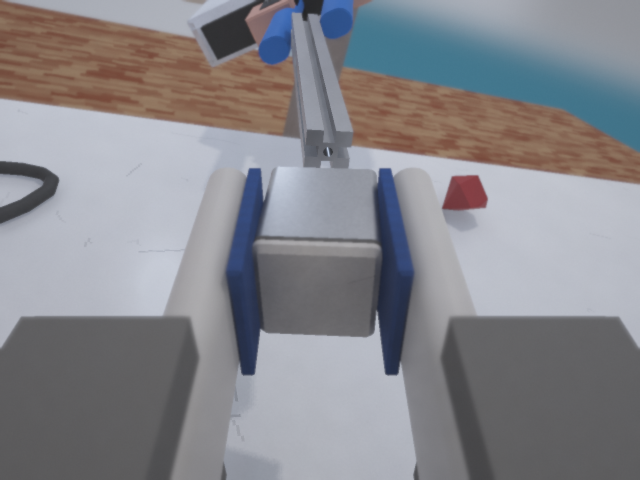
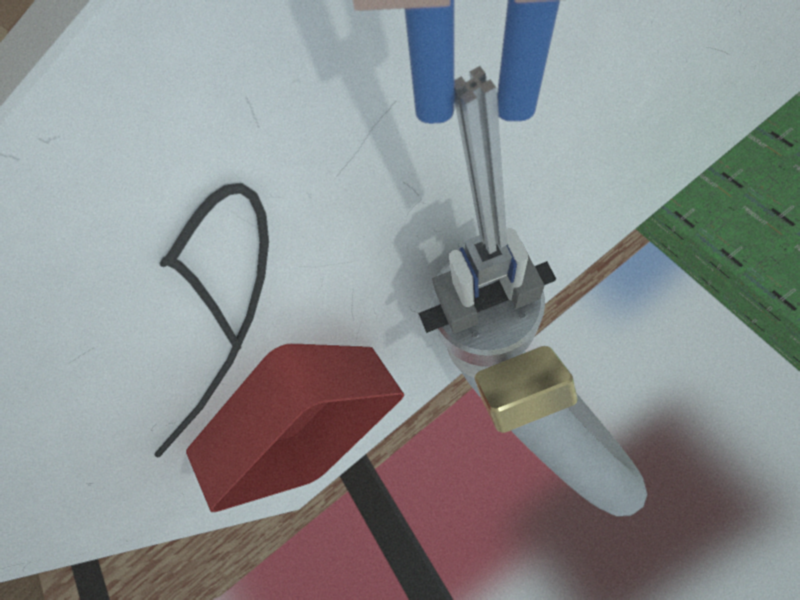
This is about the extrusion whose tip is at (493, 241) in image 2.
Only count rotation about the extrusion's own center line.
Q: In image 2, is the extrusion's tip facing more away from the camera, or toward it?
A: away
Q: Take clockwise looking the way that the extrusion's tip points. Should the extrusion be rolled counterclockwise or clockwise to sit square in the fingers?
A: clockwise
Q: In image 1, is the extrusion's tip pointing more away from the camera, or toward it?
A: toward
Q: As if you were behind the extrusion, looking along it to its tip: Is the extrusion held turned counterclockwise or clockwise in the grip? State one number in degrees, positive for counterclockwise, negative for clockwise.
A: 28.4
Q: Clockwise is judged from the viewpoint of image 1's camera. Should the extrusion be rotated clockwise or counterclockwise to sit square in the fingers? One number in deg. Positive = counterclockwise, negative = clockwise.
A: 28.4
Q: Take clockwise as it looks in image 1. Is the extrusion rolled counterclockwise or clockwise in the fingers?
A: clockwise
